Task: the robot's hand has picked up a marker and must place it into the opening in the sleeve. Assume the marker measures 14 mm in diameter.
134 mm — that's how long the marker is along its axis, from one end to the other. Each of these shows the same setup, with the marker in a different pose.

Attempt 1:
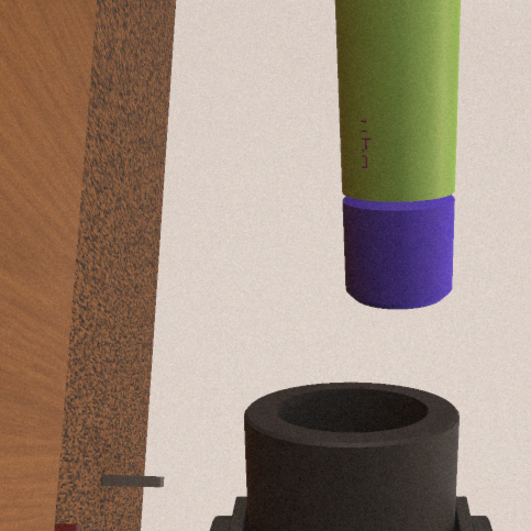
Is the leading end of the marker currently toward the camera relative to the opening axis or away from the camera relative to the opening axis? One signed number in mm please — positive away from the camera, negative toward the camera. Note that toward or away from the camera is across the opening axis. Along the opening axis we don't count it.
6.5

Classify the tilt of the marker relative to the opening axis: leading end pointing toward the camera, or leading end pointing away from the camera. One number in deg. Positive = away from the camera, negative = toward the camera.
10

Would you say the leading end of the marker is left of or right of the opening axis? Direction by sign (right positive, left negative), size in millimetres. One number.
5.9

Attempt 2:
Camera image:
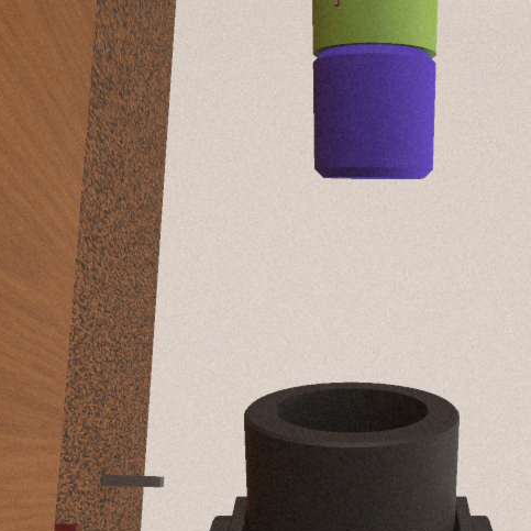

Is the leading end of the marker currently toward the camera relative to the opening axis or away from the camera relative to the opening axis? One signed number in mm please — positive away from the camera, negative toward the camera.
0.3

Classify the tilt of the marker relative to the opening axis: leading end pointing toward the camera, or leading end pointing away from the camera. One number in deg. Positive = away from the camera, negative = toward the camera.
0

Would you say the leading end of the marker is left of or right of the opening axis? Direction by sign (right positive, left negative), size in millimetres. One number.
2.4

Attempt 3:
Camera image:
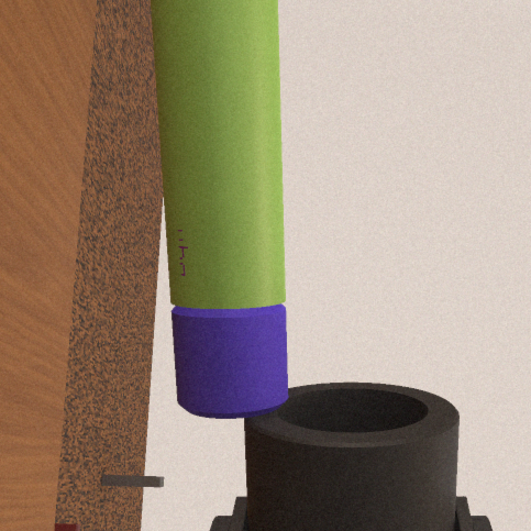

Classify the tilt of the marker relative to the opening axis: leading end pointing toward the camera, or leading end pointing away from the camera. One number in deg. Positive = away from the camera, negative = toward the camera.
-1

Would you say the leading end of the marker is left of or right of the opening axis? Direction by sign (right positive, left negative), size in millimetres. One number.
-15.1

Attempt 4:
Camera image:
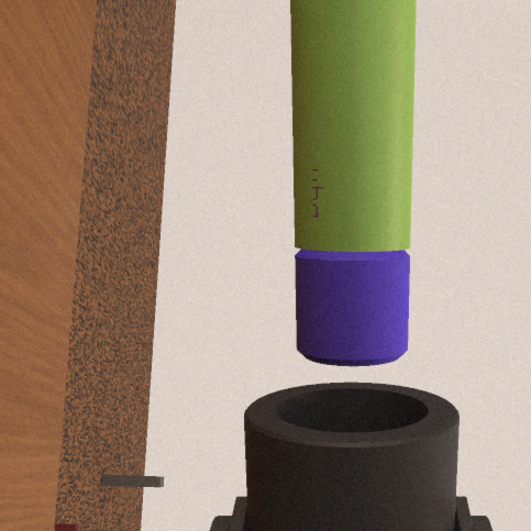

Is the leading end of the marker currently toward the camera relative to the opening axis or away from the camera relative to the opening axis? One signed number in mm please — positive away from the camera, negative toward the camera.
0.0

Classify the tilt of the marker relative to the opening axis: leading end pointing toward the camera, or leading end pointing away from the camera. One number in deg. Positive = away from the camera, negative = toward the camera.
0

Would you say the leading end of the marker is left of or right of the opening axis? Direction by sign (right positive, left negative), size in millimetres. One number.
0.0

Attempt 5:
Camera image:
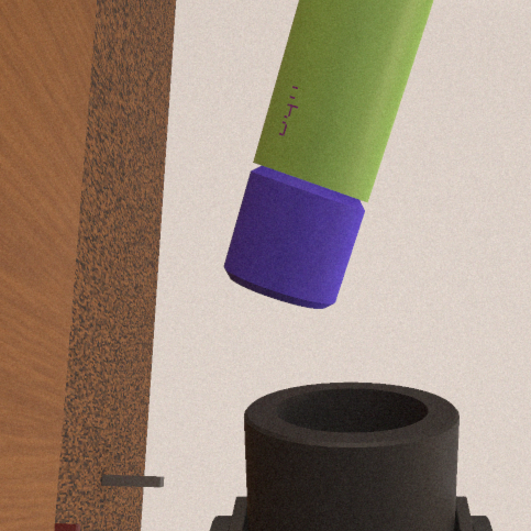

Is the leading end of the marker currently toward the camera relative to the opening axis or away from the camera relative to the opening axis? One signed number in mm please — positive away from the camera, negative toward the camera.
-0.6

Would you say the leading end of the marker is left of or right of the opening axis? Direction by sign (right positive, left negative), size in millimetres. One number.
-9.1

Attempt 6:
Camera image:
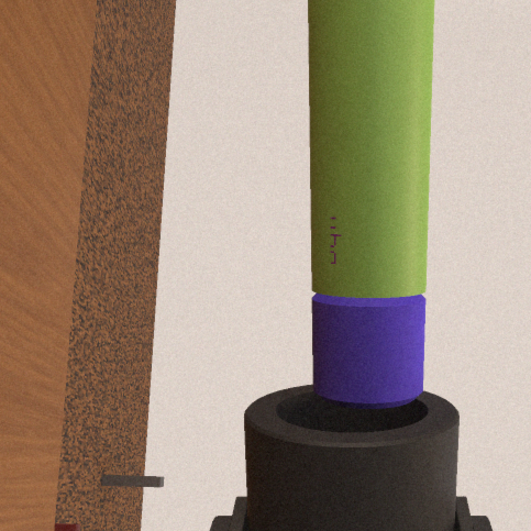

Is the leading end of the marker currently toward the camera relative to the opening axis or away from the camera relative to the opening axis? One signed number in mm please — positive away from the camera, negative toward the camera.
-0.5

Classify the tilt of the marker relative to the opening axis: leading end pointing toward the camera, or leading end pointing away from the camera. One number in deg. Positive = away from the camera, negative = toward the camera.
0

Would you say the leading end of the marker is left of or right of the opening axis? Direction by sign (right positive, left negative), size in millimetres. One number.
2.0
